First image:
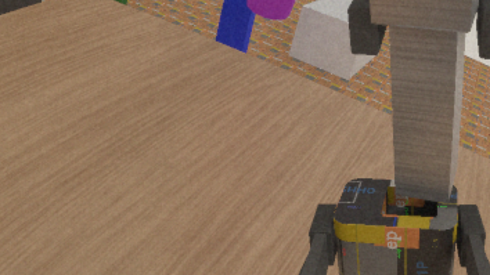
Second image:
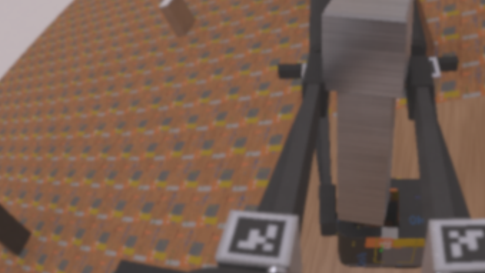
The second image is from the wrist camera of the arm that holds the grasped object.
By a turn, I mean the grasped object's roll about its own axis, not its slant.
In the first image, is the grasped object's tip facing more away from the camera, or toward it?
away

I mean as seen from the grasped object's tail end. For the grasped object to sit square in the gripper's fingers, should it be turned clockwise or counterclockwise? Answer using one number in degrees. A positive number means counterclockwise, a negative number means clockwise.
+9
